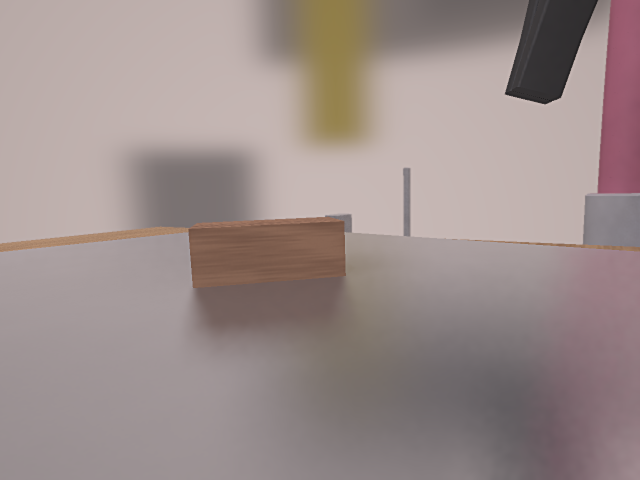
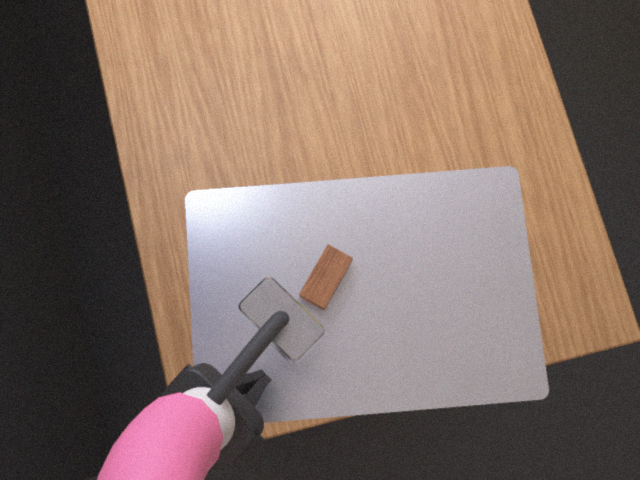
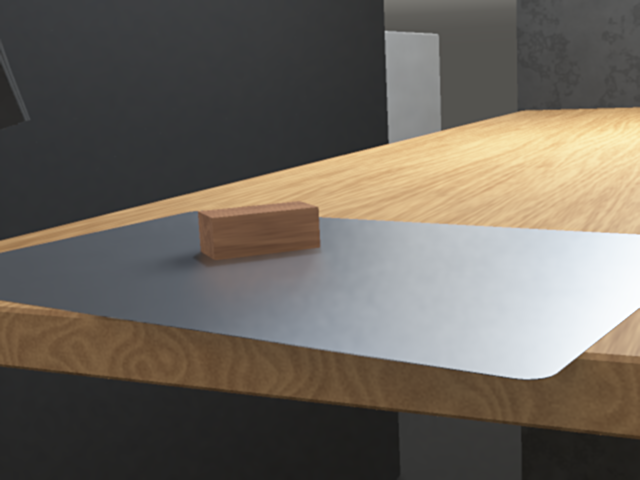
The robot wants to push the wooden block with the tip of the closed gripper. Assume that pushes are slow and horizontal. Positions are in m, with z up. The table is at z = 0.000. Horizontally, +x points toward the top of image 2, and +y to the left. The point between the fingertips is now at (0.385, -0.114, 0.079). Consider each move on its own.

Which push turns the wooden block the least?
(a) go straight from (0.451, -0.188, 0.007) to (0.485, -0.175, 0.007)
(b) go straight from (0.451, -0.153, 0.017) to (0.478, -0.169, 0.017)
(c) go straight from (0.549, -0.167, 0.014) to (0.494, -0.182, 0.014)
(b)
